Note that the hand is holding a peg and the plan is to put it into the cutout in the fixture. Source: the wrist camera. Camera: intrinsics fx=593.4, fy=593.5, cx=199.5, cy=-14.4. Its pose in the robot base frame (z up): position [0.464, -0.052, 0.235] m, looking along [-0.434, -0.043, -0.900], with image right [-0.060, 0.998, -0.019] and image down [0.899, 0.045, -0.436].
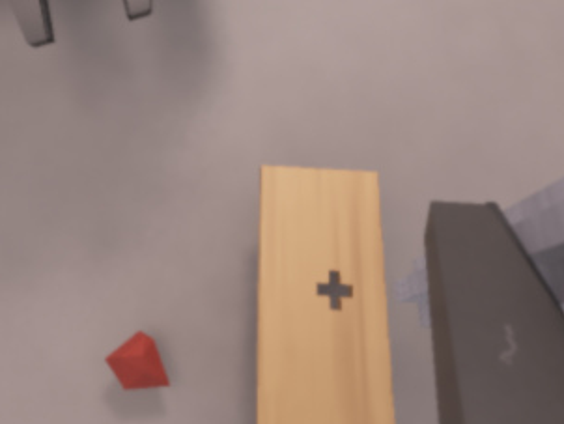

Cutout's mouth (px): [334, 290]
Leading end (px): [424, 293]
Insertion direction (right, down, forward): [0.02, 0.44, 0.90]
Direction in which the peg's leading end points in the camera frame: [0.06, 0.53, 0.85]
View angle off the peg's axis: 16.0°
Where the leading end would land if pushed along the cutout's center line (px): [334, 285]
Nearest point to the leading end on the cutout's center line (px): [425, 302]
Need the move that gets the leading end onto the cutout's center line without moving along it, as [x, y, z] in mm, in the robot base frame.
[1.4, 0.0, 0.0]
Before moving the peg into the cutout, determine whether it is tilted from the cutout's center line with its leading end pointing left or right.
Right
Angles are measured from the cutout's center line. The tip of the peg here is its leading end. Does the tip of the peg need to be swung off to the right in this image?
No.
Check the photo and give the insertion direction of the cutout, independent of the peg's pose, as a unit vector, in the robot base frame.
[0.00, 0.00, -1.00]
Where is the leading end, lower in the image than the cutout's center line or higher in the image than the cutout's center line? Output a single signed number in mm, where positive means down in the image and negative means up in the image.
-1.4
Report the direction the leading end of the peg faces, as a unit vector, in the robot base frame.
[0.10, 0.04, -0.99]
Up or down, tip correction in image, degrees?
Up 6.1°
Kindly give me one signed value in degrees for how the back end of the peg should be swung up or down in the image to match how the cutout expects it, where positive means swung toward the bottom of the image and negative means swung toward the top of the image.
+6.1°
